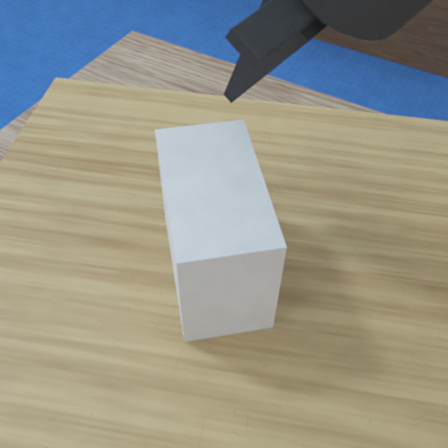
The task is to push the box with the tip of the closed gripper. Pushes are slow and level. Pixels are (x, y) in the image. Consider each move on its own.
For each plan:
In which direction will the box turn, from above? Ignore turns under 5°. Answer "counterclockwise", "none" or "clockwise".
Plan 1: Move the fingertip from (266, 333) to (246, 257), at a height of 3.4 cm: counterclockwise
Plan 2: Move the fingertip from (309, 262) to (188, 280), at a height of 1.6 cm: clockwise
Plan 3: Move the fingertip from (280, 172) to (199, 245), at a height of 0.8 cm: counterclockwise
